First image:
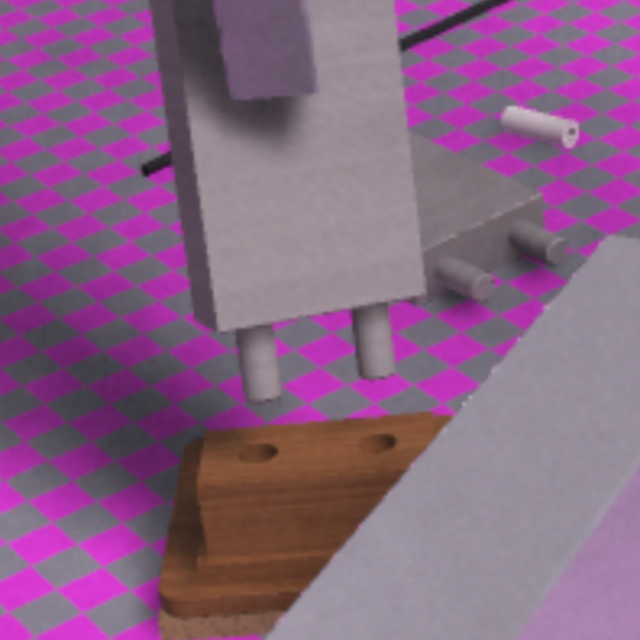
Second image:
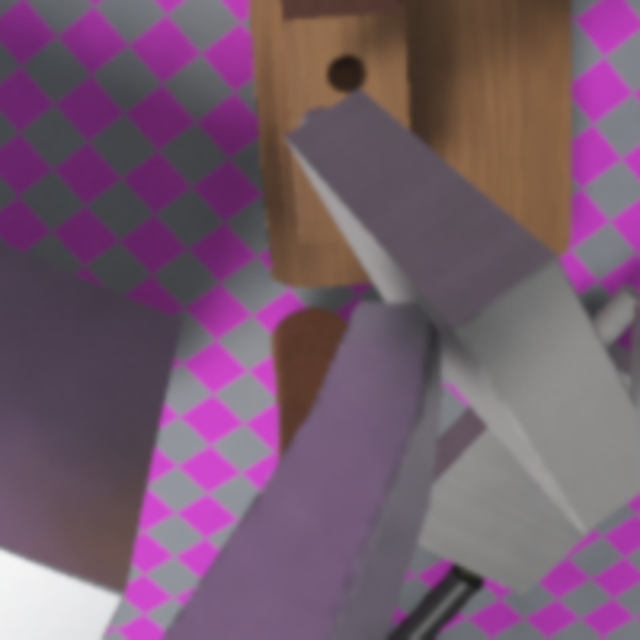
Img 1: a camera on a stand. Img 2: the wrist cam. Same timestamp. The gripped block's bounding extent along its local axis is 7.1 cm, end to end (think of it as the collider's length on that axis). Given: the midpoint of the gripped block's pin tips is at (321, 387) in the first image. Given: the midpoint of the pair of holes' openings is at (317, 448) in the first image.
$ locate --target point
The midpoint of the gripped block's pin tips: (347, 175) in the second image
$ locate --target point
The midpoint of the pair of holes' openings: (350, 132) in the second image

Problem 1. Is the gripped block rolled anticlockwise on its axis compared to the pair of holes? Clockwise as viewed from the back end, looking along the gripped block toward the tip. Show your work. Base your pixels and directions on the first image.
Across its tip, its midline runs from (246, 402) to (394, 373)
Matched to the pair of holes, that would run from (242, 395) to (399, 380)
So it's rolled about 25° anticlockwise
So: Yes
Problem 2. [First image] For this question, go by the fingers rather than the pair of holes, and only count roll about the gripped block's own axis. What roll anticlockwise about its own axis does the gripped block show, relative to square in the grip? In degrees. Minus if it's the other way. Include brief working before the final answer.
Across its tip, its midline runs from (246, 402) to (394, 373)
Square in the fingers, that would run from (242, 395) to (399, 380)
So it's rolled about 25° anticlockwise
So: +25
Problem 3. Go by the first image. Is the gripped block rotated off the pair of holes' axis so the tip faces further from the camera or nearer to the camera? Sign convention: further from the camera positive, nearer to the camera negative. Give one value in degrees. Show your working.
If it were straight, the gripped block would be seen about 63° from end-on
It's seen about 77° from end-on
Its back end leans 77 - 63 = 14° further from the camera, so its tip points nearer to the camera
So: -14
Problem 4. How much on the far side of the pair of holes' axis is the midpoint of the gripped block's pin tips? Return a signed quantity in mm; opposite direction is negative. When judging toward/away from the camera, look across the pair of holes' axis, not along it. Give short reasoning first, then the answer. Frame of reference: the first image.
The first image: tip at (321, 387), pair of holes at (317, 448)
The second image: tip at (347, 175), pair of holes at (350, 132)
Let g be the gap along the axis, d the offset away from the first image's camera, and s the offset to the right in the first image
s ≈ 2.0 mm
In the first image it looks 9.9 mm out along the axis: 0.88 g + 0.48 d = 9.9
In the second image it looks -1.9 mm across the axis (right is positive): 1.0 d - 0.05 s = -1.9
Solving: g = 12.2 mm, d = -1.8 mm
So: -1.8
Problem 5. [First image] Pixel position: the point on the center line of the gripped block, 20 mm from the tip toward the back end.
(306, 269)
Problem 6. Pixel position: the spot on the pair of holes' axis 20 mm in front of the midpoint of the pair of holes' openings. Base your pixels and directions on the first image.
(302, 343)
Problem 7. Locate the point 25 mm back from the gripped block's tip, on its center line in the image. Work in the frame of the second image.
(408, 239)
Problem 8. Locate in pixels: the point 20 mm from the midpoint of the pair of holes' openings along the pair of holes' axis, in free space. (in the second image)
(361, 181)
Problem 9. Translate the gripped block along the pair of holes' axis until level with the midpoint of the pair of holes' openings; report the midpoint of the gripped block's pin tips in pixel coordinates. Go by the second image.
(341, 145)
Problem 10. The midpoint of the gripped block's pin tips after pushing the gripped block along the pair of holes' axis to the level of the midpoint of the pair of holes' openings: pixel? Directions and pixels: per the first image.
(330, 451)
